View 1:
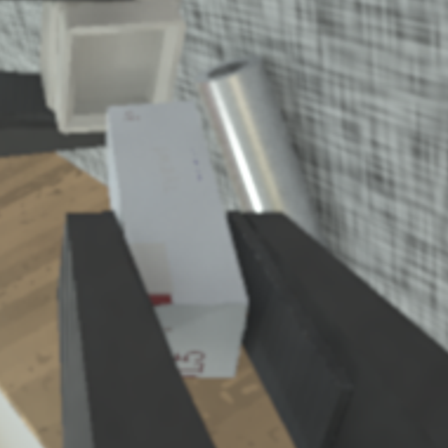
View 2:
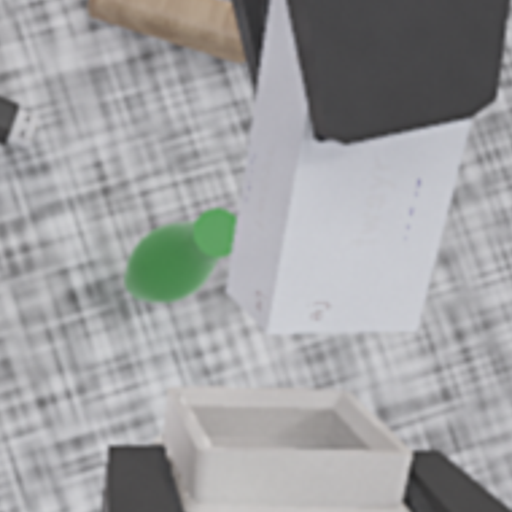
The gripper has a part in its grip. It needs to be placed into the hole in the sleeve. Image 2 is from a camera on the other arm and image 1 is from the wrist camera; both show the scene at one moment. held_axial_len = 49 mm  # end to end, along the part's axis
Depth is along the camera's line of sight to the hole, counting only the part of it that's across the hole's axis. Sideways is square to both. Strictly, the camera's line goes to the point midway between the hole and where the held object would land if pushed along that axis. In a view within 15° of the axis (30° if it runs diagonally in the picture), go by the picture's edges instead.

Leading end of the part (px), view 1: (148, 142)
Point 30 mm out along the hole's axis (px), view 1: (149, 175)
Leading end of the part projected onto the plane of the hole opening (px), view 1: (132, 93)
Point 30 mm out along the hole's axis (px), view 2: (308, 224)
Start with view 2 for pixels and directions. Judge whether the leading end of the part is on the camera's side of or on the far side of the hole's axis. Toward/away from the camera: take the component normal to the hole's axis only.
Far side
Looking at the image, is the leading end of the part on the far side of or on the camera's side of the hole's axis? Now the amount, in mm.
4.8 mm to the far side
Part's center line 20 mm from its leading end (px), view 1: (162, 212)
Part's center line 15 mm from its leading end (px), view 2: (336, 213)
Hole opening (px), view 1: (118, 80)
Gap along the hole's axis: 16.2 mm
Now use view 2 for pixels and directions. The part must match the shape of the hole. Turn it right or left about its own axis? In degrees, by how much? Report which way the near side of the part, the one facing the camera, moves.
6° left
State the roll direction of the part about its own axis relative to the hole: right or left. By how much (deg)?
6° right
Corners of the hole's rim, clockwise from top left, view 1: (81, 40), (168, 34), (153, 116), (74, 121)
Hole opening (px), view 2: (279, 418)
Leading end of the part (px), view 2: (316, 310)
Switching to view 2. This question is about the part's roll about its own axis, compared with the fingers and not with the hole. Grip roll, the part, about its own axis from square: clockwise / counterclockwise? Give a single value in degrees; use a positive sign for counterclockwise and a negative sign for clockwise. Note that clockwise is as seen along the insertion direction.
+10
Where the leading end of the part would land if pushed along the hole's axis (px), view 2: (300, 409)
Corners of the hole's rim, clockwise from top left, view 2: (190, 394), (334, 396), (381, 445), (218, 441)
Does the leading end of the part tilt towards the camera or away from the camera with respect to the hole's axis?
Away
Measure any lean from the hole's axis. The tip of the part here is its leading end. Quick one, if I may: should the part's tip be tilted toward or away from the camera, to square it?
Toward
